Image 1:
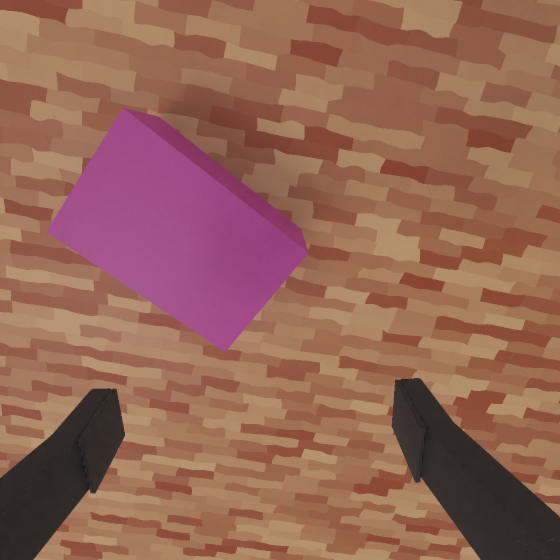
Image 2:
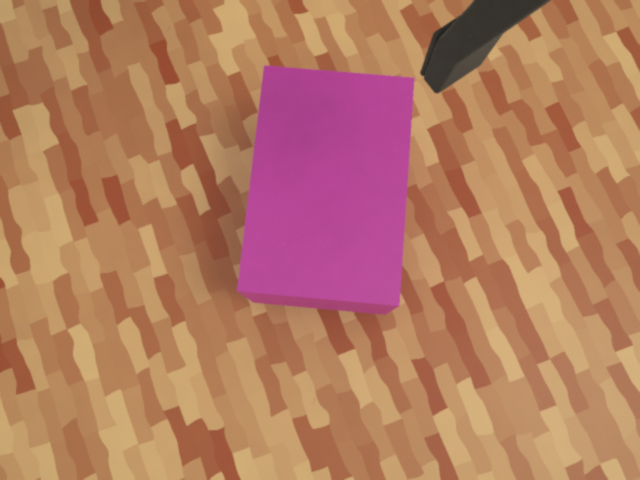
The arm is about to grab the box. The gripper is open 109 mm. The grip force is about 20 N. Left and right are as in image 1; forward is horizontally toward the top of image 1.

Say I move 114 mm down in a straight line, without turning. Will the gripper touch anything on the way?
Yes.
